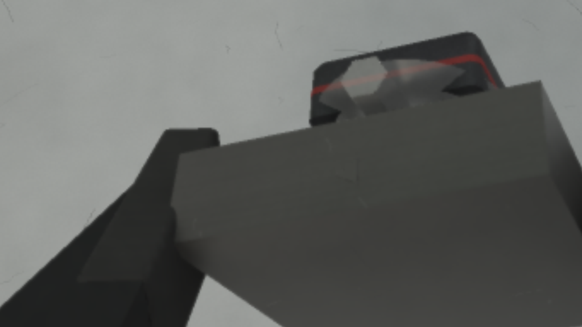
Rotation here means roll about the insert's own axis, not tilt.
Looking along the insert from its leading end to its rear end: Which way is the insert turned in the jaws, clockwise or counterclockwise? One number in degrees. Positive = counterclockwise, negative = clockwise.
-18
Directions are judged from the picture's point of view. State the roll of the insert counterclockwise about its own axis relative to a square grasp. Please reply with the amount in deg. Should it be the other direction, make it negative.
18
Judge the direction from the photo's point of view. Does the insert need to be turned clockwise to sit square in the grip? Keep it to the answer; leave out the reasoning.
yes
